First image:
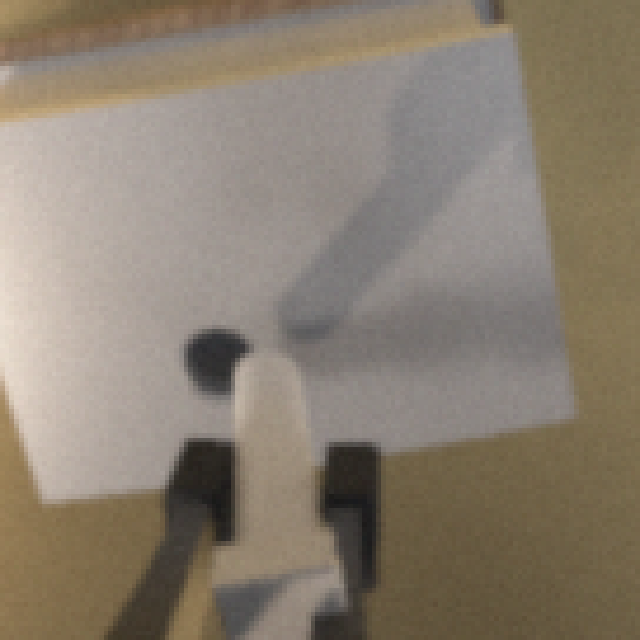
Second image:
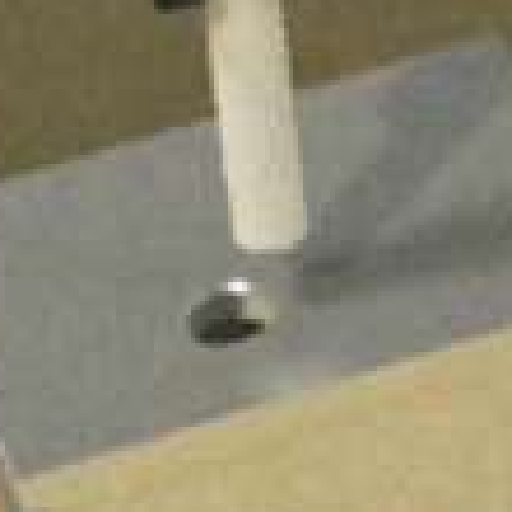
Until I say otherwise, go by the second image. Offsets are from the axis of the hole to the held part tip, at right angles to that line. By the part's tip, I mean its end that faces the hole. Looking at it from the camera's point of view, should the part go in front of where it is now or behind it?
front

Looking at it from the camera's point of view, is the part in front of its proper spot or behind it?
behind

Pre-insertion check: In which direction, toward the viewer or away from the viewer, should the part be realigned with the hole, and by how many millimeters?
Toward the viewer, 2.3 mm

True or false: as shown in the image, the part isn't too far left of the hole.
True

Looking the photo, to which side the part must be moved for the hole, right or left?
Left

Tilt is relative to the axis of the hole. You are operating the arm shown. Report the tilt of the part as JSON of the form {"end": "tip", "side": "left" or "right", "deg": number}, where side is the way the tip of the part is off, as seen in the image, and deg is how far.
{"end": "tip", "side": "left", "deg": 4}

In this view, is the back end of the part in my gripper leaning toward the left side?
No

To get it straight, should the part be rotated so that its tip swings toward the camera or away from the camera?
Away from the camera

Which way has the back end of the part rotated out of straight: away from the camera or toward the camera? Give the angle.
Away from the camera, 10°

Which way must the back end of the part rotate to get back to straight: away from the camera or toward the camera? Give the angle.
Toward the camera, 10°
